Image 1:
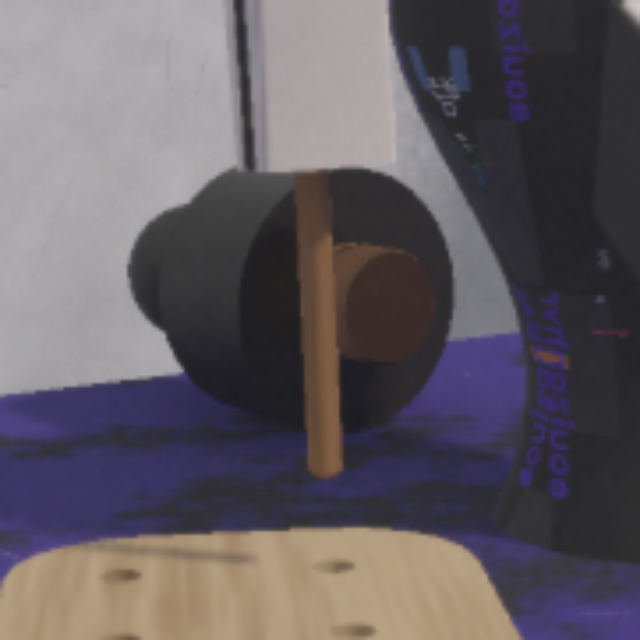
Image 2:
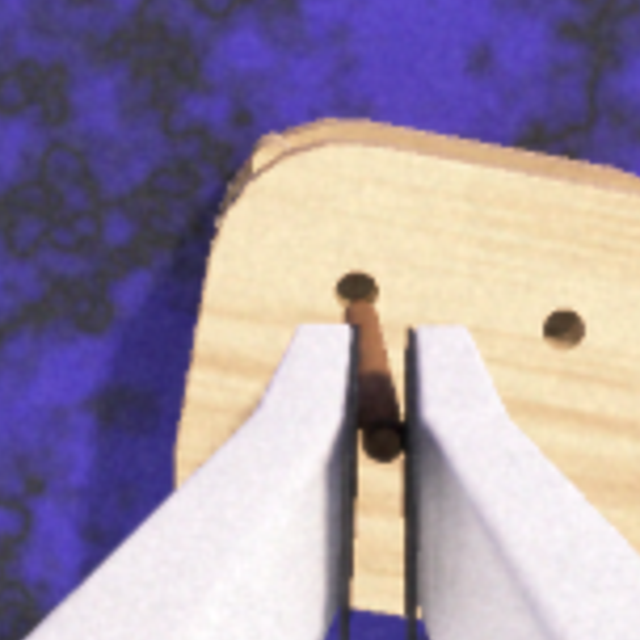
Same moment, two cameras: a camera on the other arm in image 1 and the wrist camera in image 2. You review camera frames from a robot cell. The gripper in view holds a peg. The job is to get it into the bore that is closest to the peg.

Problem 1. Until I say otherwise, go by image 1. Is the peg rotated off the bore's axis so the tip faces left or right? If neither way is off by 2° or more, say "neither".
neither
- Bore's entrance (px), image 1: (333, 566)
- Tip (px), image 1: (325, 474)
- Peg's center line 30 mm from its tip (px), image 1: (314, 225)
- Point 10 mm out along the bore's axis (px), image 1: (328, 483)
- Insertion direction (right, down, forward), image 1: [0.05, 1.00, 0.01]
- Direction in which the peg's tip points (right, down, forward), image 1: [0.05, 1.00, 0.01]
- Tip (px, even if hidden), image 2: (360, 317)
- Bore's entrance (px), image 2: (356, 292)
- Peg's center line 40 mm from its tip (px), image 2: (380, 422)
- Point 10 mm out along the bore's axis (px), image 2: (360, 312)
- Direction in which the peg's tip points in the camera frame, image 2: [-0.07, -0.23, 0.97]
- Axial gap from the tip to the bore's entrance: 11.0 mm
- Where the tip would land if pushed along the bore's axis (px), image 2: (356, 295)
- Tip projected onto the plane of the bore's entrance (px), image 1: (330, 566)
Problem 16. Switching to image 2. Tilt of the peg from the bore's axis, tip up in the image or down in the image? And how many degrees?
0°
